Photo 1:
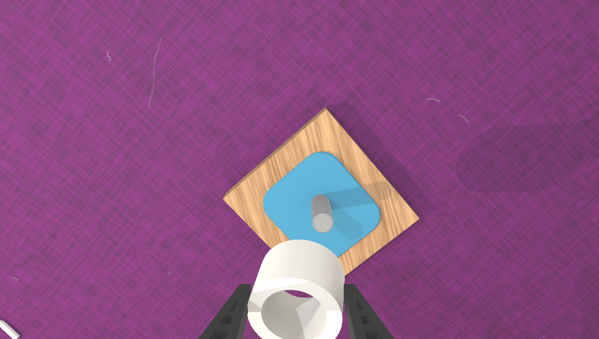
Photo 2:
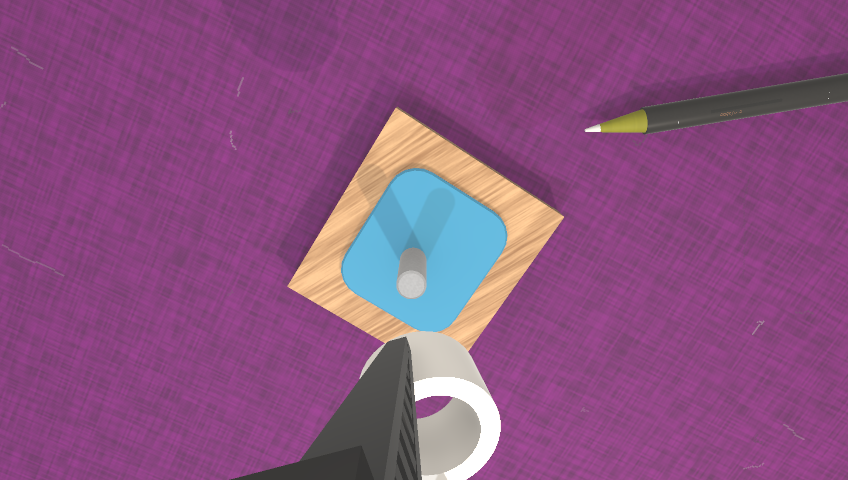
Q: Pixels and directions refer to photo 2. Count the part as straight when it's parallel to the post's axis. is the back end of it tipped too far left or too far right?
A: right
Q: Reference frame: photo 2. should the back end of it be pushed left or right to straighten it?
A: left
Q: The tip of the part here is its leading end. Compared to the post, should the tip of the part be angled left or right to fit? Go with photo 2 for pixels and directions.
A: Right.
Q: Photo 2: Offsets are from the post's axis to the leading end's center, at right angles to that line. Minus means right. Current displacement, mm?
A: -3.2 mm
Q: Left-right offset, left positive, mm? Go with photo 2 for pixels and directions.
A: -3.2 mm
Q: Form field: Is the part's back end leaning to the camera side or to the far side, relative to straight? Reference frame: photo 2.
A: The back end leans 4° to the far side.
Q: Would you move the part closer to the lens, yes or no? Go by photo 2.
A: Yes
